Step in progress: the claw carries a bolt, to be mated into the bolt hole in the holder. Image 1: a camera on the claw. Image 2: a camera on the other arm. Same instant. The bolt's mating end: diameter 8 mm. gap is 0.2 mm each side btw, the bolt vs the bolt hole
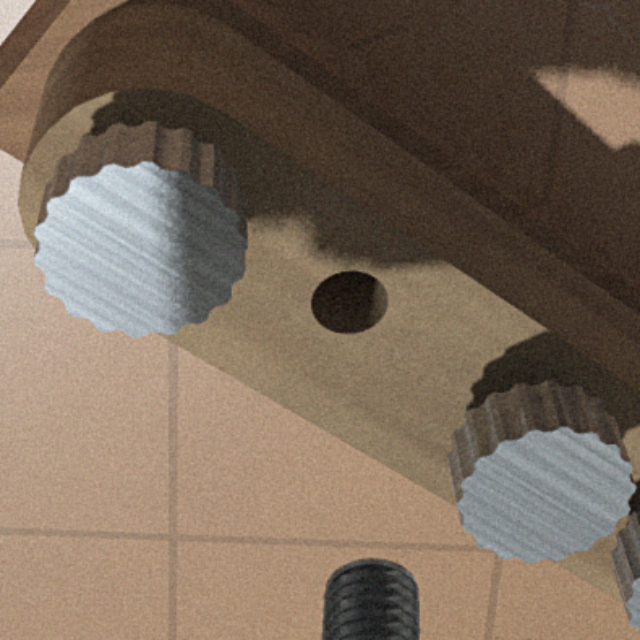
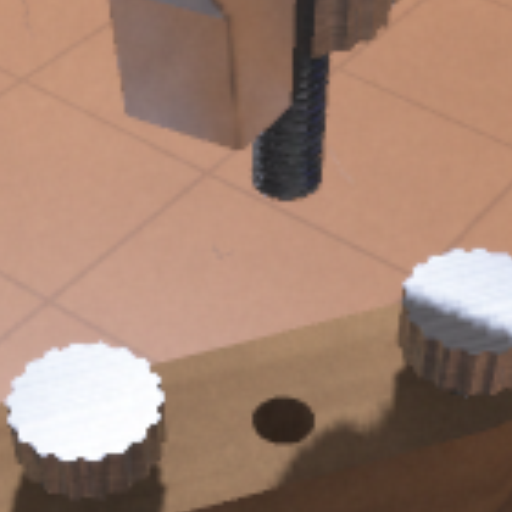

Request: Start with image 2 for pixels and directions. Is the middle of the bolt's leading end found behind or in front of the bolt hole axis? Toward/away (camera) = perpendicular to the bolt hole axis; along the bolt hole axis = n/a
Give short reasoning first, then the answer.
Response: Image 2: tip at [286, 181], bolt hole at [283, 420]
Image 1: tip at [371, 588], bolt hole at [349, 302]
Let g be the gap along the axis, d the offset away from image 2's camera, and s the offset to the right in image 2
s ≈ -0.5 mm
In image 2 it looks 26.3 mm out along the axis: 0.65 g + 0.76 d = 26.3
In image 1 it looks -1.0 mm across the axis (right is positive): -0.92 d - 0.4 s = -1.0
Solving: g = 38.9 mm, d = 1.3 mm
=> behind
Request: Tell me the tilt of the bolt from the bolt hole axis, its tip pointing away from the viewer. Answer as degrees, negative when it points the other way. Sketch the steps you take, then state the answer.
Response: If it were straight, the bolt would be seen about 50° from end-on
It's seen about 56° from end-on
Its tail end leans 56 - 50 = 6° away from the viewer, so its tip points toward the viewer
=> -6
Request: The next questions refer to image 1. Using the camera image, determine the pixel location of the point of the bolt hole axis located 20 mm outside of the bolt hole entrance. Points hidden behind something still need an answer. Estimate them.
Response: [364, 426]
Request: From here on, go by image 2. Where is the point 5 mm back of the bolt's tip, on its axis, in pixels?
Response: [288, 142]
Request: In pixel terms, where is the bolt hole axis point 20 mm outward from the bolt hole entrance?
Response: [286, 313]
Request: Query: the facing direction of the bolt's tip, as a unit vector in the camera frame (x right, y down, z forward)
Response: [0.03, 0.71, 0.71]
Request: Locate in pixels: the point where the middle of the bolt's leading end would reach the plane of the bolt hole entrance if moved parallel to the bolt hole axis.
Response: [279, 412]
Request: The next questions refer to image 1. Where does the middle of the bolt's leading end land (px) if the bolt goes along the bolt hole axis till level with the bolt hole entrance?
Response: [341, 311]
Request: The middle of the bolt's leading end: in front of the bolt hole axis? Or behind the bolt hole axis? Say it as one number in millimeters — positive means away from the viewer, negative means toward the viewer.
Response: 1.0
